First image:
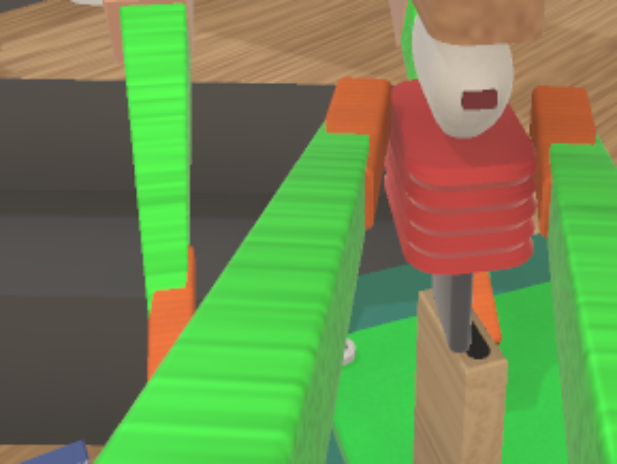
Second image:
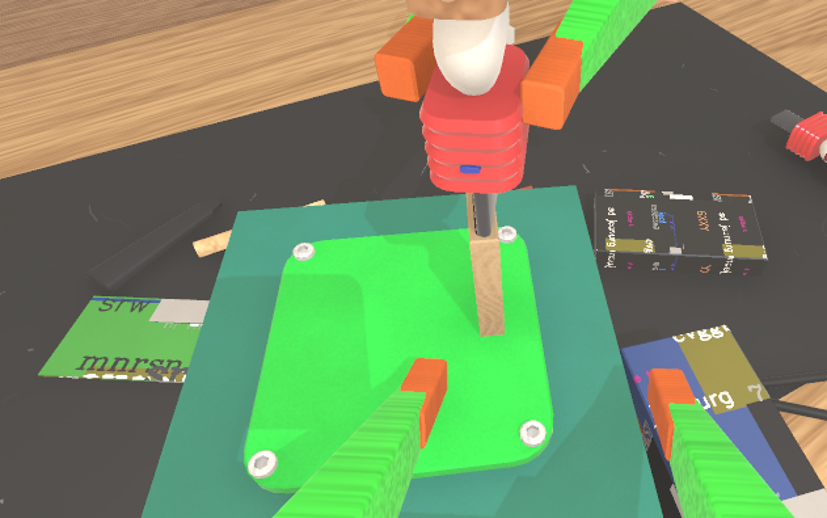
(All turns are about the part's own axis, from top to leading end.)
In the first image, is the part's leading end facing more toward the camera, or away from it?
away
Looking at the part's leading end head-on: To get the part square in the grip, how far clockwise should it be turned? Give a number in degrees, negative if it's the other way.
-14
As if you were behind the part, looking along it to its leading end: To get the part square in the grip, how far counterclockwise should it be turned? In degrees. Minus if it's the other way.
-14
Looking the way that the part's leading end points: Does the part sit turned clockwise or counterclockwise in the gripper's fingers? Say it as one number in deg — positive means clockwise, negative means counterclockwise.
-14
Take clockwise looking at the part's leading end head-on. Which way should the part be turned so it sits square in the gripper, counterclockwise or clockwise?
counterclockwise
